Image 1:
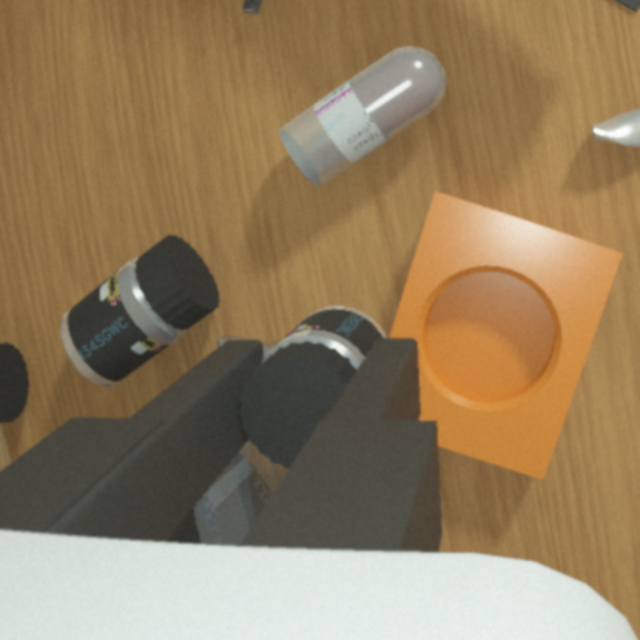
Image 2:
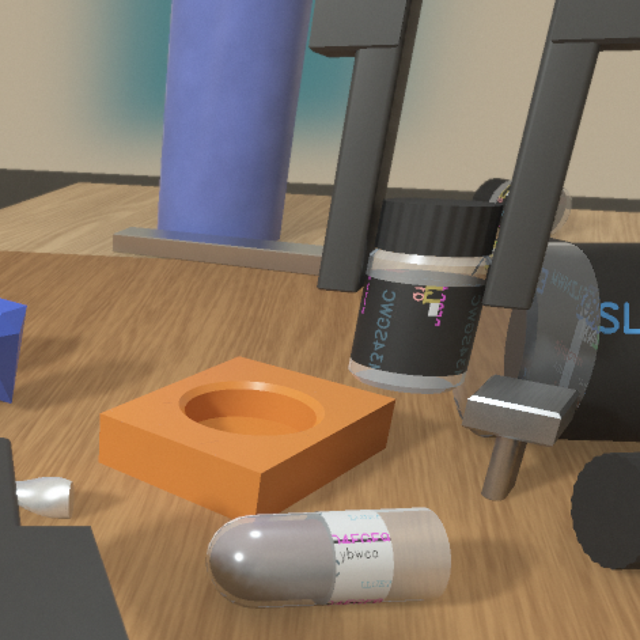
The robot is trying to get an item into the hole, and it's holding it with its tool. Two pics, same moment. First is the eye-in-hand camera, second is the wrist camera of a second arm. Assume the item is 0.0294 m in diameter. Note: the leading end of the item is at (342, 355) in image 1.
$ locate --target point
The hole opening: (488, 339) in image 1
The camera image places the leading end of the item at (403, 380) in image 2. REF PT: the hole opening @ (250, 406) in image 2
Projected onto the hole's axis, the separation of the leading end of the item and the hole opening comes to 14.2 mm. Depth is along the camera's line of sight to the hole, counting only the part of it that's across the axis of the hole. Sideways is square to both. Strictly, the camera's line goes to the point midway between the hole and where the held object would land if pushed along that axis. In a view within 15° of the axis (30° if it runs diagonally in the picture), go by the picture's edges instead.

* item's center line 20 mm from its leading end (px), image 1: (325, 377)
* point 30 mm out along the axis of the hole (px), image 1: (482, 357)
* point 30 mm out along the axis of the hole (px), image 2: (261, 310)
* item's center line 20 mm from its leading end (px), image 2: (418, 308)
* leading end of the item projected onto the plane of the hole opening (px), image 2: (393, 427)
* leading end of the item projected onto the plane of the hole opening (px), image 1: (352, 347)

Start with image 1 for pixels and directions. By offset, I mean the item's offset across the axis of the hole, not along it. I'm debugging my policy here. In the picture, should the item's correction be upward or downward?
Upward

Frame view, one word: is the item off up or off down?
down

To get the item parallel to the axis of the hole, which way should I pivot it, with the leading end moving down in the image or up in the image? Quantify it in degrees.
6° down

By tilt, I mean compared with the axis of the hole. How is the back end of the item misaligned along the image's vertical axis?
Tilted down

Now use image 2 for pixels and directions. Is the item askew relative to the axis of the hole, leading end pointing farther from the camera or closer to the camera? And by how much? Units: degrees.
6° closer
